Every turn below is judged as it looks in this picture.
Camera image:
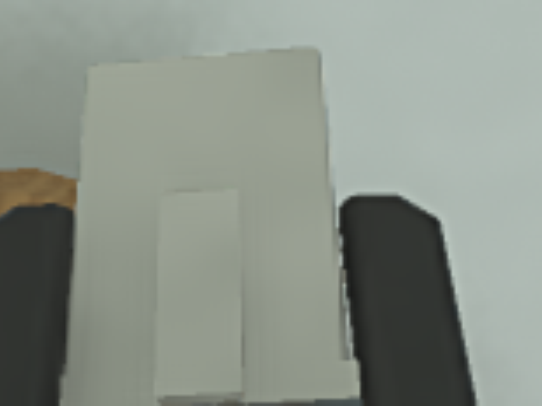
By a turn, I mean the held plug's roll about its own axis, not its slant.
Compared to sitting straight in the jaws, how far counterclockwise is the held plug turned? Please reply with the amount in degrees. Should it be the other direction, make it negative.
8
